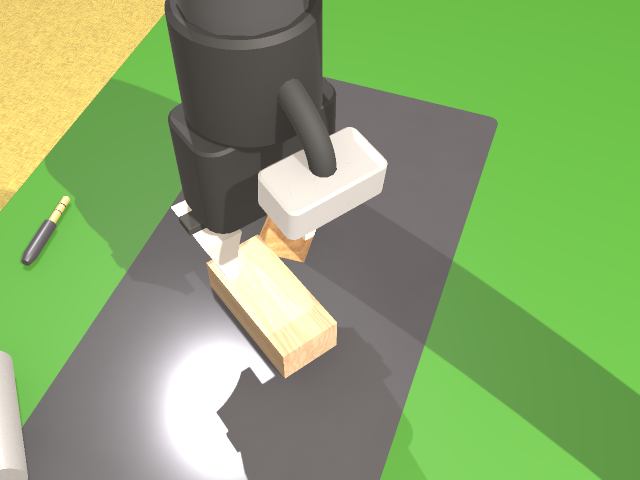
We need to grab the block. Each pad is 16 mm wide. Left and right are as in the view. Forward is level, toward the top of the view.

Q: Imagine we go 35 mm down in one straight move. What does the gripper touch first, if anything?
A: Nothing
